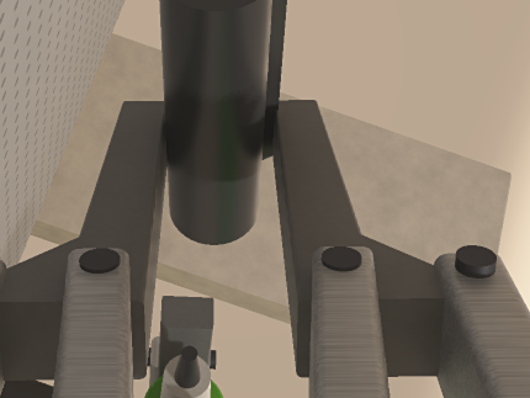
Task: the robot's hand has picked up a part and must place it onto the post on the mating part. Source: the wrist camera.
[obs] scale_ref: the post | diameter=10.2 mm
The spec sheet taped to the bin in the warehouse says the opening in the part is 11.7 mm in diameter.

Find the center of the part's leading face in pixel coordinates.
(214, 207)
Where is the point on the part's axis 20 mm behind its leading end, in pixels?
(214, 135)
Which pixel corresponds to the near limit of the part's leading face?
(210, 245)
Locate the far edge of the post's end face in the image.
(190, 345)
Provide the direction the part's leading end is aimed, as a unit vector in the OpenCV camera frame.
[-0.02, 0.66, 0.75]
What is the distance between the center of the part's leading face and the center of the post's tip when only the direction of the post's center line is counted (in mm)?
34 mm
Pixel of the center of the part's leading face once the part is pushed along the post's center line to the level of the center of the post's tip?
(202, 307)
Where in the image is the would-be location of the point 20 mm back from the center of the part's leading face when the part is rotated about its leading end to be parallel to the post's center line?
(222, 133)
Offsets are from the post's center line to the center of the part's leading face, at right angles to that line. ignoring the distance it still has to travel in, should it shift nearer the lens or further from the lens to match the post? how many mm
nearer the lens, 10 mm
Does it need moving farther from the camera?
No.
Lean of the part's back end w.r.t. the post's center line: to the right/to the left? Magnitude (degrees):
Left, 3 deg
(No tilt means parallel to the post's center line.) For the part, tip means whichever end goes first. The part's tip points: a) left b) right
b
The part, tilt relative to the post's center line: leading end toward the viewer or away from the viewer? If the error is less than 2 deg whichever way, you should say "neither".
neither
